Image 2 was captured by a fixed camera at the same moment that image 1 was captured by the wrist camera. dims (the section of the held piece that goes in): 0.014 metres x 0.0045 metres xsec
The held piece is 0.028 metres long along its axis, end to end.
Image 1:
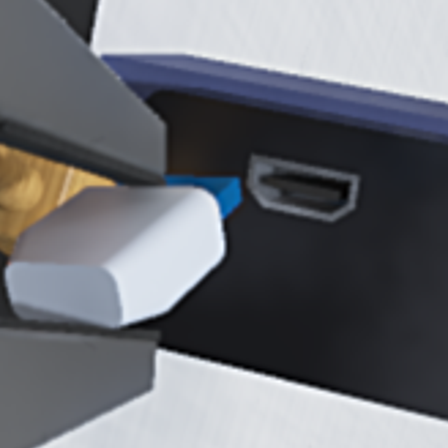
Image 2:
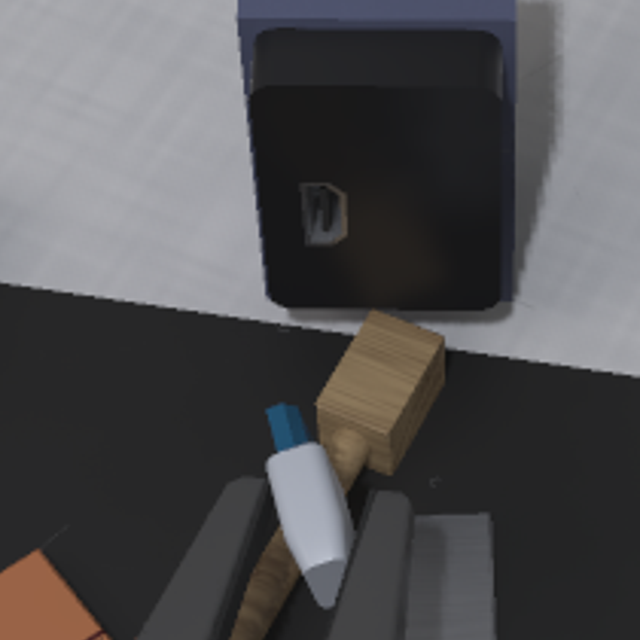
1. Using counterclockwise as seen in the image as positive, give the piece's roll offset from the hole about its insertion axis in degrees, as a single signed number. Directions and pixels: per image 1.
11
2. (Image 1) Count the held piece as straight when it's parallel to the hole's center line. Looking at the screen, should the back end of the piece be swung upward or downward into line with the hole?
upward
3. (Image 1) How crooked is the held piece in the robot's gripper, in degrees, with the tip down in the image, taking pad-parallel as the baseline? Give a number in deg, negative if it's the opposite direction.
-28
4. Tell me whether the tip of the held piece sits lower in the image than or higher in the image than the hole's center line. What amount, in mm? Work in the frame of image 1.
Higher, 3 mm
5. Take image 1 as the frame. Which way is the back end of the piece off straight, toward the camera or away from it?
Away from the camera, by 7°.
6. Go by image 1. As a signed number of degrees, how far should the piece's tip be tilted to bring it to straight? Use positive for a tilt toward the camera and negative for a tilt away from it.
-7°
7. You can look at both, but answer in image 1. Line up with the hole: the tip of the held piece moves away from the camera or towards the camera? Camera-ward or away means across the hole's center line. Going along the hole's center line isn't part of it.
Away
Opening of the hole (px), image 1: (301, 189)
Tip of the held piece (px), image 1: (187, 194)
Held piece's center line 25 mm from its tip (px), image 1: (80, 281)
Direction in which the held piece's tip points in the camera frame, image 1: [0.37, -0.47, 0.80]
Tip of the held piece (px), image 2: (290, 426)
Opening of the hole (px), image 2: (324, 214)
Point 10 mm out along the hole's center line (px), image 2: (321, 264)
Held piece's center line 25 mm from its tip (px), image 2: (328, 564)
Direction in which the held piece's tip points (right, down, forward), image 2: [-0.27, -0.76, 0.59]
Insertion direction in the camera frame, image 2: [0.00, -0.79, 0.62]
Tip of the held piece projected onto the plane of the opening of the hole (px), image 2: (304, 213)
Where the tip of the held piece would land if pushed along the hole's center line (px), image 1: (305, 167)
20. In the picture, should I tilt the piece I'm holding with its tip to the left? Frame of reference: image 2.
No
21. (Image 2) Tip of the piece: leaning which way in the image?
Left
